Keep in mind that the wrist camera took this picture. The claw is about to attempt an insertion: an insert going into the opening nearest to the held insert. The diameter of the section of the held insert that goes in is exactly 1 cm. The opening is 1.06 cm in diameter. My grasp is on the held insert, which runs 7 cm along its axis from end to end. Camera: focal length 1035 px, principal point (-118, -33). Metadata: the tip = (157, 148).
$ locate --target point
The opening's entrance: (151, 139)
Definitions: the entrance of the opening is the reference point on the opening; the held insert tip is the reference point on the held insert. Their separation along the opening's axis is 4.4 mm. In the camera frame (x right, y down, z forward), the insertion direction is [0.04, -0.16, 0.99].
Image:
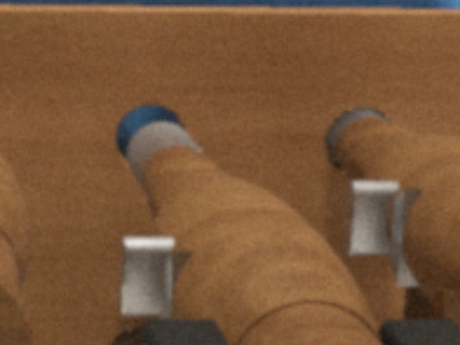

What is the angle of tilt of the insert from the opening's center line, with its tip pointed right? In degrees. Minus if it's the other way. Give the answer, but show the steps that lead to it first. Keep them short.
Tip at (157, 148)
30 mm back along its center line: (221, 244)
If it were straight, that would be at (211, 229)
The difference has a component of 10.1 px right
At about 8.31 px/mm, that's 10.1 / 8.31 = 1.2 mm
Its rear end leans asin(1.2 / 30) = 2° that way, so its tip points left
=> -2
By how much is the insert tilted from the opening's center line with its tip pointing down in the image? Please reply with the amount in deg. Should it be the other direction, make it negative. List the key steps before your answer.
Tip at (157, 148)
30 mm back along its center line: (221, 244)
If it were straight, that would be at (211, 229)
The difference has a component of 14.5 px down in the image
At about 7.78 px/mm, that's 14.5 / 7.78 = 1.9 mm
Its rear end leans asin(1.9 / 30) = 4° that way, so its tip points up in the image
=> -4
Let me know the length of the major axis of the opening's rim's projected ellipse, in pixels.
69 px
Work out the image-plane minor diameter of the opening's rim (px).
65 px
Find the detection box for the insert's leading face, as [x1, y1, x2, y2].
[130, 123, 184, 174]
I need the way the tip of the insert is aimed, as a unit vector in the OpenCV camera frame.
[0.00, -0.22, 0.98]
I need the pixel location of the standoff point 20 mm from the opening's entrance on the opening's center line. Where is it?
(182, 186)
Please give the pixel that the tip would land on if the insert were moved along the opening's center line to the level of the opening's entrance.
(151, 139)
